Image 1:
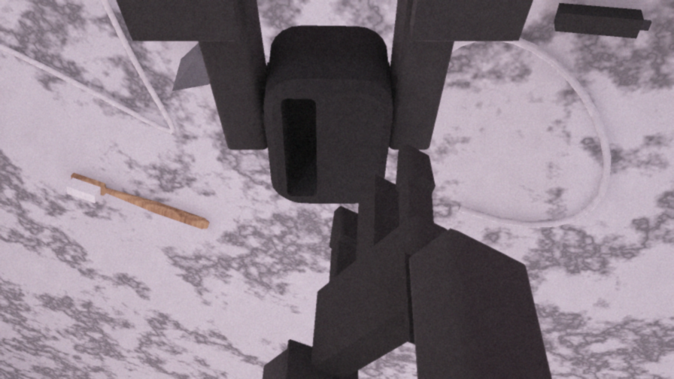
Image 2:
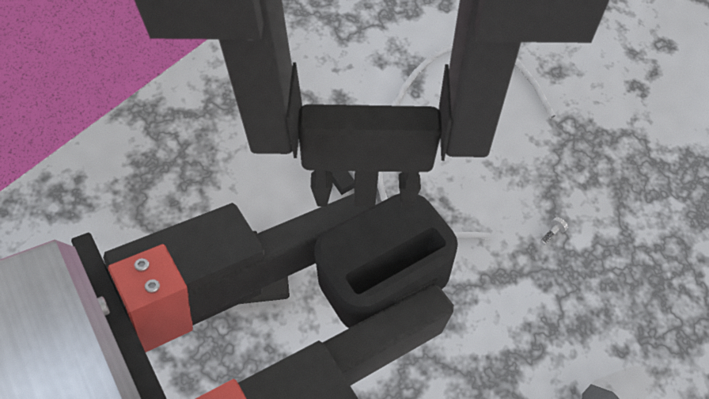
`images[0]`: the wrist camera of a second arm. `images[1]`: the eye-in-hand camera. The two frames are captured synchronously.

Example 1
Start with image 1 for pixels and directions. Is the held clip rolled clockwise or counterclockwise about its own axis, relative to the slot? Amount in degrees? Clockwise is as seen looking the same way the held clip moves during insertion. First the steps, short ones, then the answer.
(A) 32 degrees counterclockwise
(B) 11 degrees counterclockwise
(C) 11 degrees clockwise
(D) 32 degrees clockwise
Across its leading end, its midline runs from (366, 180) to (390, 191)
Matched to the slot, that would run from (364, 185) to (393, 186)
So it's rolled about 32° clockwise
Answer: D
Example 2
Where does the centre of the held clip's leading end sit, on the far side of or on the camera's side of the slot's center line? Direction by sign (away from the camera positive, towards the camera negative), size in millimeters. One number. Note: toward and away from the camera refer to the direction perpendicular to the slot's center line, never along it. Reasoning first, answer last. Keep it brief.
Image 1: leading end at (378, 185), slot at (300, 151)
Image 2: leading end at (364, 197), slot at (396, 259)
Let g be the gap along the axis, d the offset away from image 1's camera, and s the offset to the right in image 1
s ≈ 18.5 mm
In image 1 it looks 6.8 mm out along the axis: 0.71 g + 0.7 d - 0.06 s = 6.8
In image 2 it looks -11.7 mm across the axis (right is positive): 0.77 d - 0.64 s = -11.7
Solving: g = 11.0 mm, d = 0.2 mm
Answer: +0.2
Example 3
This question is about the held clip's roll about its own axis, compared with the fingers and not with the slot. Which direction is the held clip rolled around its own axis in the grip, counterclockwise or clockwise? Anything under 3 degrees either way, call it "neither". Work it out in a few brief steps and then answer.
Across its leading end, its midline runs from (366, 180) to (390, 191)
Square in the fingers, that would run from (367, 179) to (390, 191)
So it's rolled about 2° counterclockwise
Answer: neither
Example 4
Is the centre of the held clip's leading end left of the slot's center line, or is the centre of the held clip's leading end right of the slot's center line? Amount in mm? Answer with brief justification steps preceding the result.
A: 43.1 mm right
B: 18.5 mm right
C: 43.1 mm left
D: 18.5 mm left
Leading end at (378, 185), slot at (300, 151)
Gap along the axis ≈ 10.9 mm
Pushed straight in, it lands at (376, 152)
Its miss has a component of 76.2 px right
Scale that way ≈ 4.12 px/mm
Offset = 76.2 / 4.12 = 18.5 mm
Answer: B
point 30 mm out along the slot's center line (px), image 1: (295, 254)
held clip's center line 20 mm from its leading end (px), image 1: (378, 258)
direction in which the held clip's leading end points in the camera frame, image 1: [0.06, -0.76, 0.65]
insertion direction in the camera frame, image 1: [0.00, -0.76, 0.65]
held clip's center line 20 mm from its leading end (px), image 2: (367, 160)
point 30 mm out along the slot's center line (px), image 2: (402, 206)
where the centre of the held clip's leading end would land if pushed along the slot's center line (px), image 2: (364, 216)
